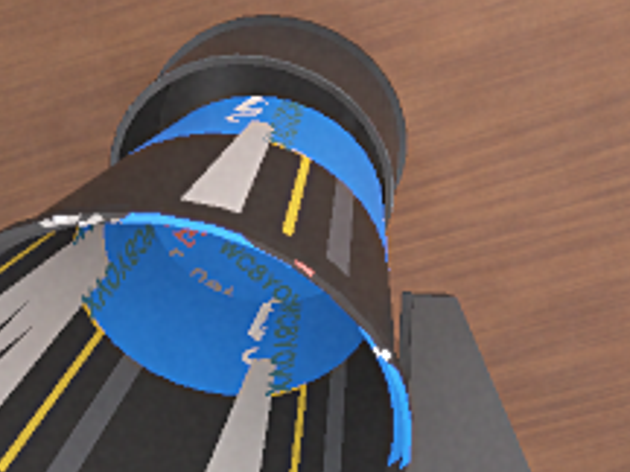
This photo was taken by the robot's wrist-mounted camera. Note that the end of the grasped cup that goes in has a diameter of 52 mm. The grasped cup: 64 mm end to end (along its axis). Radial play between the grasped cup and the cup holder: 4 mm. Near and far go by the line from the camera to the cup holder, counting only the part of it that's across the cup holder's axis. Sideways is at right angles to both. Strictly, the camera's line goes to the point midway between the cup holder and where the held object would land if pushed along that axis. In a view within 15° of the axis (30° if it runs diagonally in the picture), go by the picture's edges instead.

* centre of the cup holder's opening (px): [253, 189]
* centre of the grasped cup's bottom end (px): [265, 206]
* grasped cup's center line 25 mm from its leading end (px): [234, 270]
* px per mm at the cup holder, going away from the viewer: 3.9
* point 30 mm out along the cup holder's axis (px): [215, 263]
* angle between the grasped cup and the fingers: 26°
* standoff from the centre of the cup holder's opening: 5.4 mm
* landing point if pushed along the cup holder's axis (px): [270, 194]
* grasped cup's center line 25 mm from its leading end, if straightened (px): [235, 270]
